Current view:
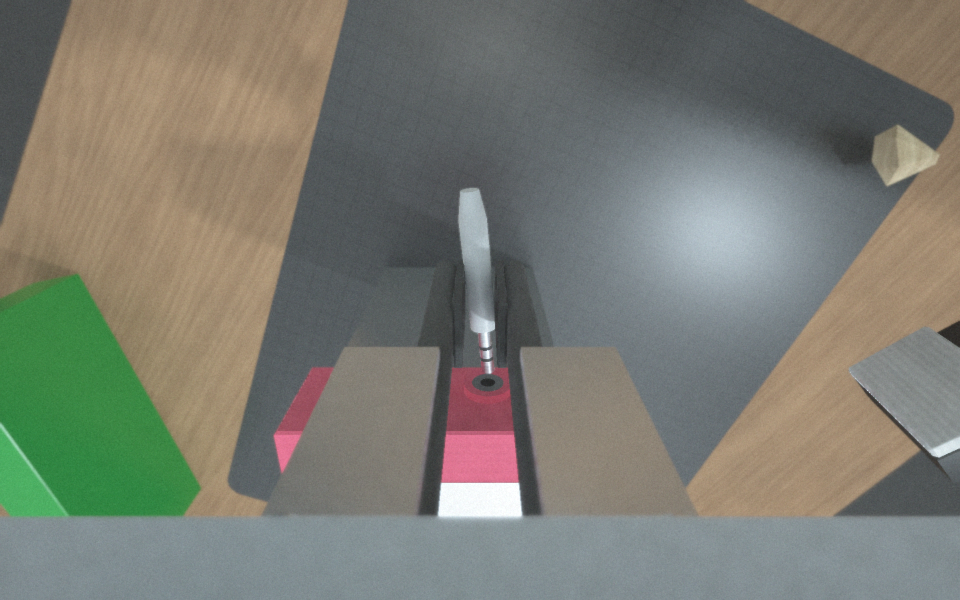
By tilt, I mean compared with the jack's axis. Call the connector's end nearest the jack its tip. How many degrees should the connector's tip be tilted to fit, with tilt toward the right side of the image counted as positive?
-5°
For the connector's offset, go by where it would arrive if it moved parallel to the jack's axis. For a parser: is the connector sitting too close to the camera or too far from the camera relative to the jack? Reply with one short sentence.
It is too close to the camera.
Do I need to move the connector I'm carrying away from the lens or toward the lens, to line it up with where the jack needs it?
I need to move it away from the lens.
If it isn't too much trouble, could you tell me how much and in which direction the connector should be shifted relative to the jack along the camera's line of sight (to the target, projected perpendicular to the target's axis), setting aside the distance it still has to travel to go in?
2.6 mm away from the camera
